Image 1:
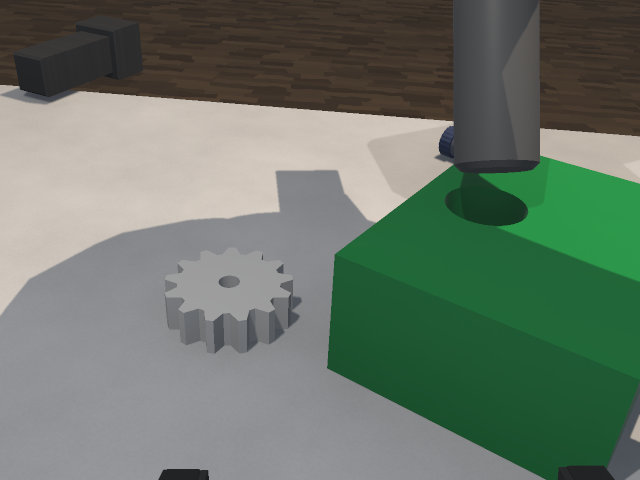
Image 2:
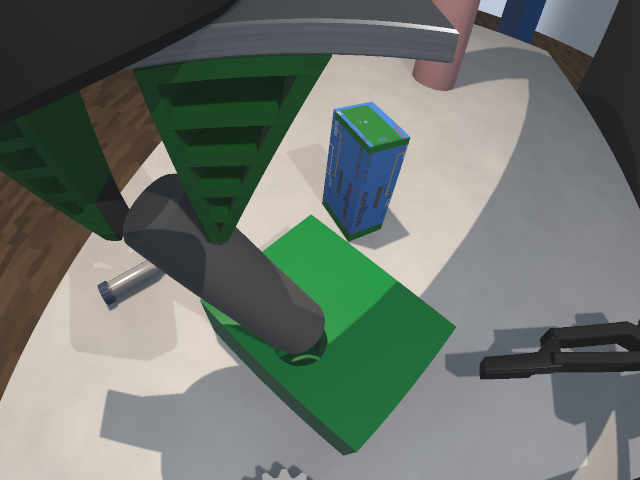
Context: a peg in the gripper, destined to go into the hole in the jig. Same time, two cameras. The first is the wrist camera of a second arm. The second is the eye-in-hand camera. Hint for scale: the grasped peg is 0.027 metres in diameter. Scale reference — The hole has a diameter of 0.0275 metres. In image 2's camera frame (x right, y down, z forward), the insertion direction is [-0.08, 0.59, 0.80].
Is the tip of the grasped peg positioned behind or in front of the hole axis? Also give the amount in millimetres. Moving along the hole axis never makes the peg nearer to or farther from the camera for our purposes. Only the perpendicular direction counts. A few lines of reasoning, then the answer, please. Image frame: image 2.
Image 2: tip at (300, 327), hole at (299, 339)
Image 1: tip at (496, 170), hole at (486, 205)
Let g be the gap along the axis, d the offset away from image 2's camera, and s the offset to the right in image 2
s ≈ 0.1 mm
In image 2 it looks 5.6 mm out along the axis: 0.35 g + 0.94 d = 5.6
In image 1 it looks 11.6 mm out along the axis: 0.89 g + 0.17 d - 0.42 s = 11.6
Solving: g = 12.9 mm, d = 1.2 mm
Answer: Behind, 1.2 mm
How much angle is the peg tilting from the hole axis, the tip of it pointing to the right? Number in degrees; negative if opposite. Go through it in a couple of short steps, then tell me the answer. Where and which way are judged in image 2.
Tip at (300, 327)
50 mm back along its center line: (233, 275)
If it were straight, that would be at (305, 272)
The difference has a component of 72.8 px to the left
At about 2.82 px/mm, that's 72.8 / 2.82 = 25.8 mm
Its rear end leans asin(25.8 / 50) = 31° that way, so its tip points to the right
Answer: 31
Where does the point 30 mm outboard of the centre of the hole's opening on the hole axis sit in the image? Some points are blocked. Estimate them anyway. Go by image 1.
(502, 120)
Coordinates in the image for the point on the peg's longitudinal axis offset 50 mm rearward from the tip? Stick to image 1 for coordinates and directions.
(495, 15)
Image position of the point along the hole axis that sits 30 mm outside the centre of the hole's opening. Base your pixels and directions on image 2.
(301, 314)
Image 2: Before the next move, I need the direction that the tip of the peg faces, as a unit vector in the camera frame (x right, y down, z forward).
[0.45, 0.55, 0.70]
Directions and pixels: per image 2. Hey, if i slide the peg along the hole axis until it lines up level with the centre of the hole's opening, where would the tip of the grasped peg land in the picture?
(299, 337)
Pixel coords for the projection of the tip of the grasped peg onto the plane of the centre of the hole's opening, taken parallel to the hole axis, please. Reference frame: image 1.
(489, 205)
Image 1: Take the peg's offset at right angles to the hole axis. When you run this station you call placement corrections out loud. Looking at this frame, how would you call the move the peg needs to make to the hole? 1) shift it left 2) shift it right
1
